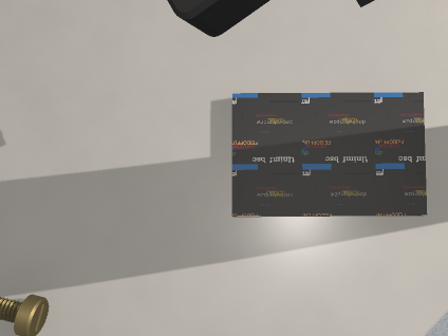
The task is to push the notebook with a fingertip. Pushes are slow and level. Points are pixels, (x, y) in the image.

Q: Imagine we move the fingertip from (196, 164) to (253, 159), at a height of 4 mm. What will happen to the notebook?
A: It slides along with almost no turn.

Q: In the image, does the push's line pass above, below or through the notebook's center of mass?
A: Through it

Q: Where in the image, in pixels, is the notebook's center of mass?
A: (327, 154)
